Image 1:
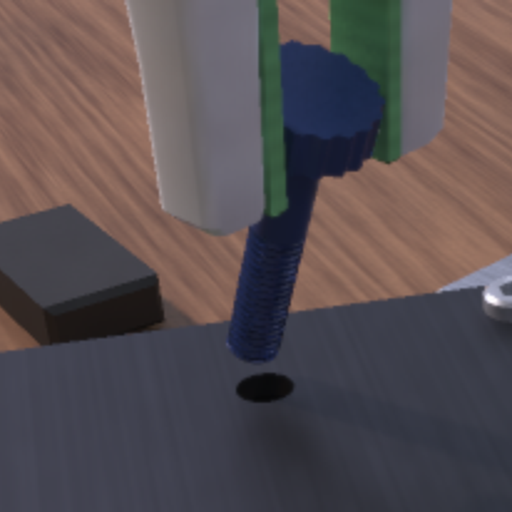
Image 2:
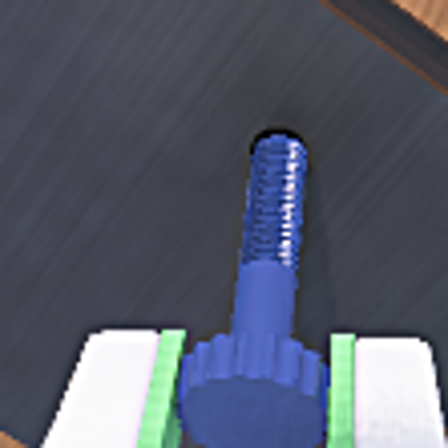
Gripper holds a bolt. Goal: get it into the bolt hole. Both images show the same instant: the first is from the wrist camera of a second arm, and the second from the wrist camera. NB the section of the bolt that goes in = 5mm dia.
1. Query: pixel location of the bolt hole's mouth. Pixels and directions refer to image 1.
[265, 387]
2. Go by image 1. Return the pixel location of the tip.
[252, 345]
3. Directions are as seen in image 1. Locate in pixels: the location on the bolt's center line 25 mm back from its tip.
[302, 120]
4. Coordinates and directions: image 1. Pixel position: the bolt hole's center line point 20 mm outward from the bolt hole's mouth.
[241, 180]
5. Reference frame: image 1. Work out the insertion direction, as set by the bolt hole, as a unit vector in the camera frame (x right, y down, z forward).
[0.01, 0.79, 0.61]
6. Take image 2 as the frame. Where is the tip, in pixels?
[280, 154]
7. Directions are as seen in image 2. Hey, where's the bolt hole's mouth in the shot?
[278, 154]
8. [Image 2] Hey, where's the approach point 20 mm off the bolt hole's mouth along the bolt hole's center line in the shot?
[260, 255]
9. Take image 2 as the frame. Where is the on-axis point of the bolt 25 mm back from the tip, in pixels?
[255, 386]
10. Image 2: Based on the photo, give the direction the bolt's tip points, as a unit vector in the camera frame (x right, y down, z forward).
[0.08, -0.81, 0.58]
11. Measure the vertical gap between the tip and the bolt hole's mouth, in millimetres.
3.6 mm
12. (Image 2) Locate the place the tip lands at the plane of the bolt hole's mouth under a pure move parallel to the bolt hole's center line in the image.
[283, 138]
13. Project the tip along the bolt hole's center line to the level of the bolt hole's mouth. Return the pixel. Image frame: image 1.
[256, 380]
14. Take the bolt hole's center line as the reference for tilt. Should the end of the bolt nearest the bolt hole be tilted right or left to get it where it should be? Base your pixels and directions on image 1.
right
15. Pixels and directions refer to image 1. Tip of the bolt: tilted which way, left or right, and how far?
14° to the left
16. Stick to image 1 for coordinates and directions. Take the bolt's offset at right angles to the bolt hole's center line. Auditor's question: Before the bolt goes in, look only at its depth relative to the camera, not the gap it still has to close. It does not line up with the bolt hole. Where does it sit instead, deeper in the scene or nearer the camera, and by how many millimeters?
Deeper in the scene, 1.5 mm
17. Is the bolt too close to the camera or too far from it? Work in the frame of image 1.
Too far
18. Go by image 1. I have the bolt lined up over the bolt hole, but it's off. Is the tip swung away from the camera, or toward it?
Away from the camera.
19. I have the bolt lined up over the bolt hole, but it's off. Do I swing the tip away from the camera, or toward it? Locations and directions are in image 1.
Toward the camera.
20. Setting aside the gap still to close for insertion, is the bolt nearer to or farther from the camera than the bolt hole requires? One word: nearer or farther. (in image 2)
nearer
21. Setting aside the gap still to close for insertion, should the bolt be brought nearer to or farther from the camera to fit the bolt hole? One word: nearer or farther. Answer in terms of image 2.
farther
